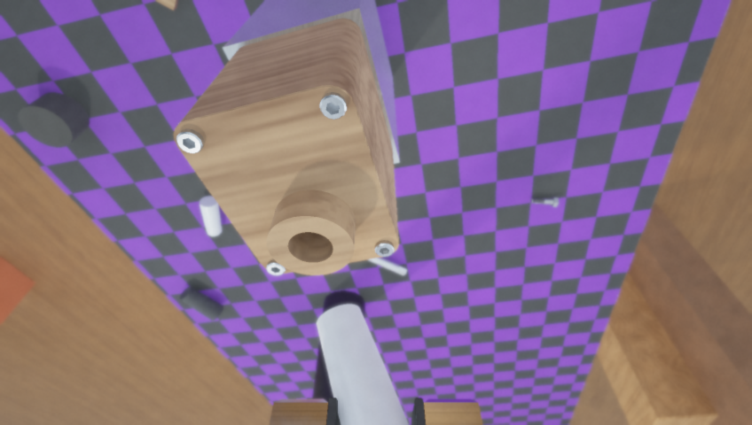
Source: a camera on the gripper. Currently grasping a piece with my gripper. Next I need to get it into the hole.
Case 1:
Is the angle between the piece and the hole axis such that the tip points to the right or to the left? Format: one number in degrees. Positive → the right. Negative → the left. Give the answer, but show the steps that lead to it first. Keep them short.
Tip at (338, 317)
20 mm back along its center line: (363, 390)
If it were straight, that would be at (332, 393)
The difference has a component of 30.7 px to the right
At about 4.25 px/mm, that's 30.7 / 4.25 = 7.2 mm
Its tail end leans asin(7.2 / 20) = 21° that way, so its tip points to the left
Answer: -21
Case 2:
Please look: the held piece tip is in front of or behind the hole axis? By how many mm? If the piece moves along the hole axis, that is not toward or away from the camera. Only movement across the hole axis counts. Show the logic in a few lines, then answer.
Tip at (338, 317), hole at (310, 247)
Gap along the axis ≈ 22.7 mm
Pushed straight in, it lands at (344, 254)
Its miss has a component of 2.6 px away from the viewer
Scale that way ≈ 2.14 px/mm
Offset = 2.6 / 2.14 = 1.2 mm
Answer: behind, 1.2 mm
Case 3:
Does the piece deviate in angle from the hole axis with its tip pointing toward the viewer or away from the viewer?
toward
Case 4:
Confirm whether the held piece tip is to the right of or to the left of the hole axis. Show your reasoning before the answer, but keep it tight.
Tip at (338, 317), hole at (310, 247)
Gap along the axis ≈ 22.7 mm
Pushed straight in, it lands at (344, 254)
Its miss has a component of 34.0 px to the right
Scale that way ≈ 3.21 px/mm
Offset = 34.0 / 3.21 = 10.6 mm
Answer: right
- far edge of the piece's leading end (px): (336, 328)
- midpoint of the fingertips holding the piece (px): (375, 408)
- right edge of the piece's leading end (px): (360, 312)
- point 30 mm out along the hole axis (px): (295, 336)
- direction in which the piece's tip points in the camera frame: [-0.35, -0.69, 0.63]
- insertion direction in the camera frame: [0.00, -0.67, 0.74]
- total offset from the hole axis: 10.7 mm
